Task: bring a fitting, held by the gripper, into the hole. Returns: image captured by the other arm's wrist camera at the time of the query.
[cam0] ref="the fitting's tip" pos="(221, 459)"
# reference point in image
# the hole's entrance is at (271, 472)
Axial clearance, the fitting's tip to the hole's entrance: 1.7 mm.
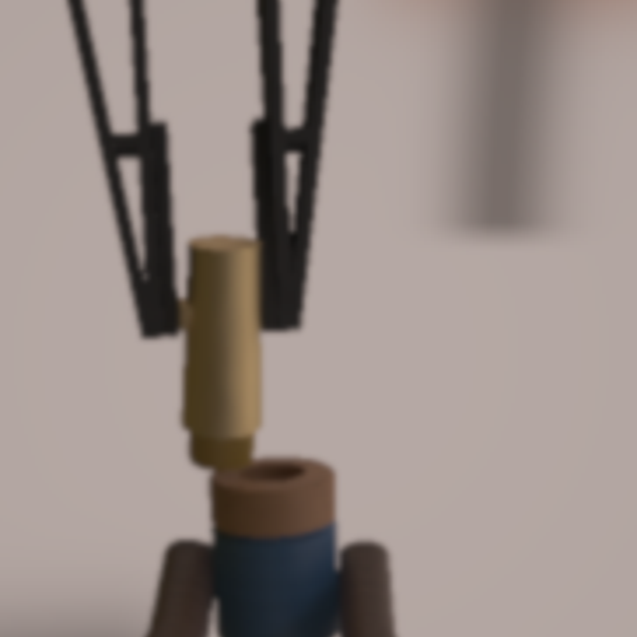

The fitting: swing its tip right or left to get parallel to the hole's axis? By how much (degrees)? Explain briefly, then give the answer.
Tip at (221, 459)
30 mm back along its center line: (224, 246)
If it were straight, that would be at (210, 242)
The difference has a component of 13.8 px right
At about 7.55 px/mm, that's 13.8 / 7.55 = 1.8 mm
Its tail end leans asin(1.8 / 30) = 3° that way, so its tip points left
=> 3° right

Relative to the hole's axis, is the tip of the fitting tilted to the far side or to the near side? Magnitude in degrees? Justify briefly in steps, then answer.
If it were straight, the fitting would be seen about 75° from end-on
It's seen about 67° from end-on
Its tail end leans 75 - 67 = 8° to the near side, so its tip points to the far side
=> 8° to the far side

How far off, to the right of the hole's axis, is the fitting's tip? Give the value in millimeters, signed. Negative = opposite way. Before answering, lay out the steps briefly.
Tip at (221, 459), hole at (271, 472)
Gap along the axis ≈ 1.7 mm
Pushed straight in, it lands at (221, 471)
Its miss has a component of 49.7 px left
Scale that way ≈ 7.24 px/mm
Offset = 49.7 / 7.24 = 6.9 mm
=> -6.9

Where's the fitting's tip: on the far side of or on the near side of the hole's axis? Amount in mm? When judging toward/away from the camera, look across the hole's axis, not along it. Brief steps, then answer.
Tip at (221, 459), hole at (271, 472)
Gap along the axis ≈ 1.7 mm
Pushed straight in, it lands at (221, 471)
Its miss has a component of 3.8 px to the far side
Scale that way ≈ 1.93 px/mm
Offset = 3.8 / 1.93 = 2.0 mm
=> 2.0 mm to the far side

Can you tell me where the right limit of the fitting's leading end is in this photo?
(252, 459)

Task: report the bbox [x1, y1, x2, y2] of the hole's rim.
[237, 463, 306, 481]

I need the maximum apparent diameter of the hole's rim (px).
69

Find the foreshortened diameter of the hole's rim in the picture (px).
18

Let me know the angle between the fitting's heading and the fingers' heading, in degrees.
16

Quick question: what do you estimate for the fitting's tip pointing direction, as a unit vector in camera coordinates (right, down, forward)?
[-0.03, 0.96, 0.29]

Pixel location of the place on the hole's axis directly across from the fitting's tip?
(271, 460)
